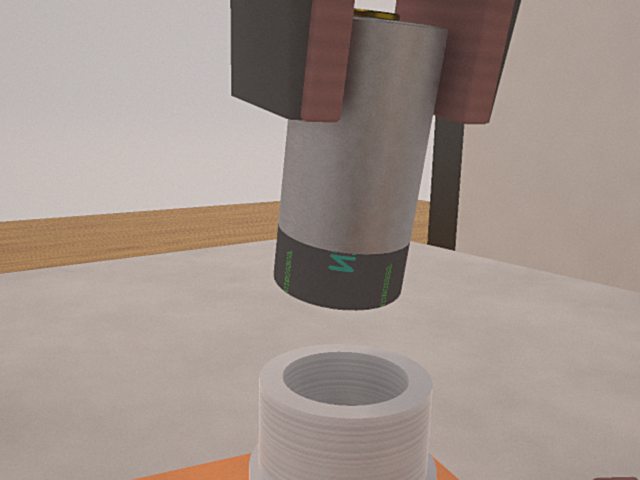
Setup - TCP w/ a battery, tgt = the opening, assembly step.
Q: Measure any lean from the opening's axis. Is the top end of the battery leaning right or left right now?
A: Right
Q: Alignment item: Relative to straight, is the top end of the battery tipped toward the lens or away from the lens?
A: The top end is tipped 9.3° toward the lens.
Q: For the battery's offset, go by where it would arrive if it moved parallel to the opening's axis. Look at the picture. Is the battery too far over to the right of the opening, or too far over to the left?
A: left
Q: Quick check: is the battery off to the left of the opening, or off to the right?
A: It's off to the left.
